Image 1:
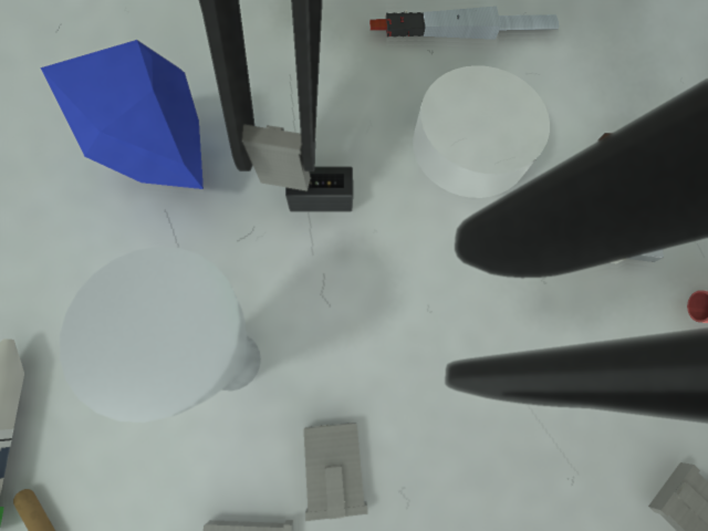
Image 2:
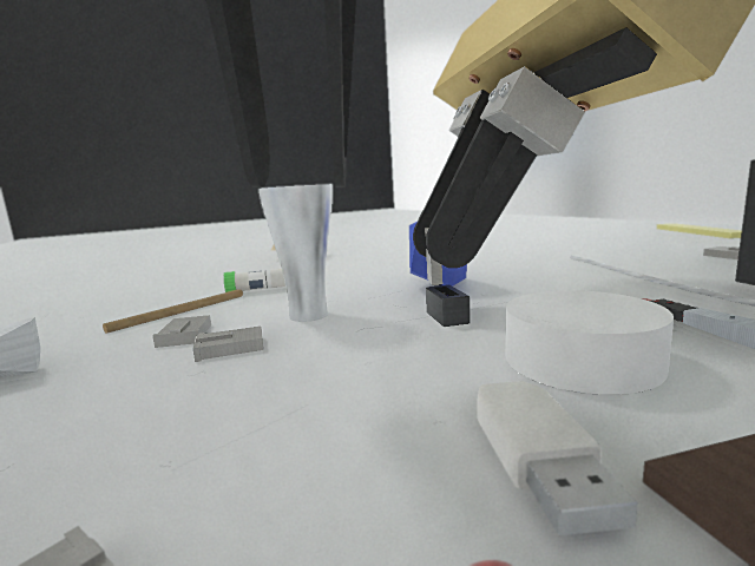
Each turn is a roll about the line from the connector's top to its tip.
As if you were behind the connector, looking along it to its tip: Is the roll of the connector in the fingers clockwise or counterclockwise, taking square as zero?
Clockwise
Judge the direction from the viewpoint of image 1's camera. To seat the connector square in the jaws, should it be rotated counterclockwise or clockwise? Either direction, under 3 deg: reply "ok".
Counterclockwise
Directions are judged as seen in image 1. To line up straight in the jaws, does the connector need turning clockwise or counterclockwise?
Counterclockwise
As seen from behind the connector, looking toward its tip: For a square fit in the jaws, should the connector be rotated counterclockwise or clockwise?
Counterclockwise
